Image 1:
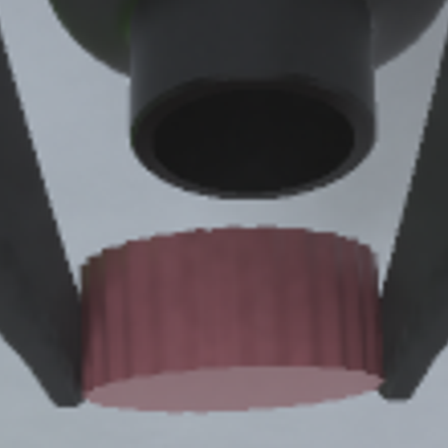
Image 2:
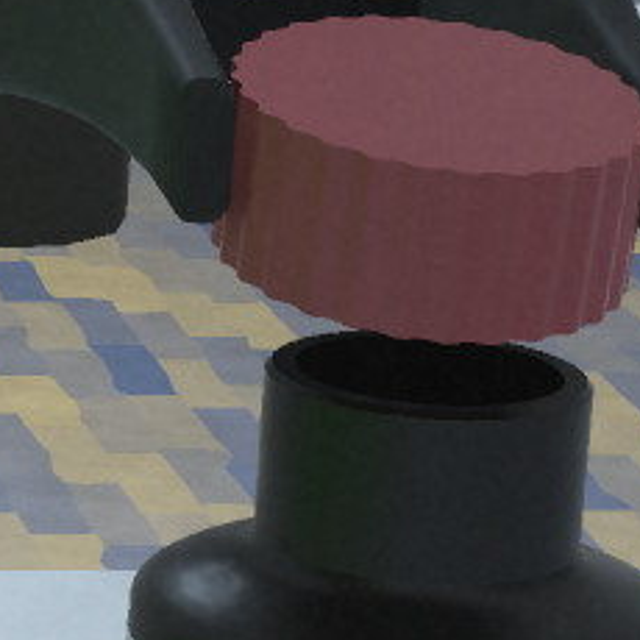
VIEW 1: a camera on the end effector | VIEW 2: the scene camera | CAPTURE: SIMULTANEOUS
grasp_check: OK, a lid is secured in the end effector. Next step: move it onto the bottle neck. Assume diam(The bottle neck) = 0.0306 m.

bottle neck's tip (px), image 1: [253, 145]
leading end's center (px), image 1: [228, 268]
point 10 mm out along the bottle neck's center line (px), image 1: [255, 218]
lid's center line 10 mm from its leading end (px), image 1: [232, 345]
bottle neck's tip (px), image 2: [429, 369]
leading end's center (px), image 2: [419, 256]
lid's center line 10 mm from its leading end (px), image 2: [434, 153]
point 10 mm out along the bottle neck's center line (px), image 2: [438, 264]
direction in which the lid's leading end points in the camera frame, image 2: [-0.13, 0.90, 0.41]
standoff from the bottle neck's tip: 12.7 mm
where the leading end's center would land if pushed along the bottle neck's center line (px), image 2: [408, 392]
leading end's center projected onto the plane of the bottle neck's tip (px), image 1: [226, 178]
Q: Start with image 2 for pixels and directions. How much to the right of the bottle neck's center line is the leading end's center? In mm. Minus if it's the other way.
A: -1.8
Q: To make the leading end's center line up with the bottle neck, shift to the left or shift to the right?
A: right
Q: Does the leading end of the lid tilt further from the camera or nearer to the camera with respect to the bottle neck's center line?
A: further
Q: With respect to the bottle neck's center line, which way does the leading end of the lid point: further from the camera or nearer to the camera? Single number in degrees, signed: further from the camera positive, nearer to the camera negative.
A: +9
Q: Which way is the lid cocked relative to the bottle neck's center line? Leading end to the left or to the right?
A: left
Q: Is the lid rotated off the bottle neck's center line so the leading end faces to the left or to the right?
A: left
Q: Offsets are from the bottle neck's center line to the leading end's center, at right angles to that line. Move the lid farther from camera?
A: Yes
